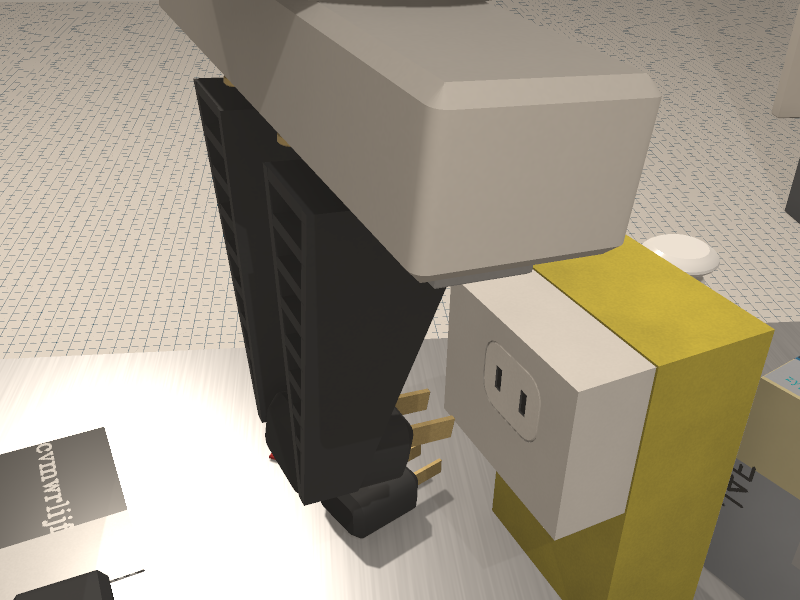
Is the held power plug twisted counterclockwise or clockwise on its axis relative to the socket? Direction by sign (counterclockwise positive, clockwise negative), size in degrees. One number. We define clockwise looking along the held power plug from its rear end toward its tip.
-2

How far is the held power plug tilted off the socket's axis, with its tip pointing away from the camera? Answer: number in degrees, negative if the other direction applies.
8

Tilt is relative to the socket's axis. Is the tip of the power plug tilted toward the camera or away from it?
away
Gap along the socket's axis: 23 mm
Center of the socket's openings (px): [510, 390]
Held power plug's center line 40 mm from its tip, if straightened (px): [302, 454]
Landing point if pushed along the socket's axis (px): [510, 390]
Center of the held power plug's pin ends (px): [440, 412]

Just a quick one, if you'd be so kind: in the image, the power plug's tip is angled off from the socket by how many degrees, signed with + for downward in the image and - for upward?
+3°

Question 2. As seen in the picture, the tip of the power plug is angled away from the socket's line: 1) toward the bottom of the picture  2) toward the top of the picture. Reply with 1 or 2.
1
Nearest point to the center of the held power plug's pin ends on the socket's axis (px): [440, 412]
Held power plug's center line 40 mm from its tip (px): [306, 442]
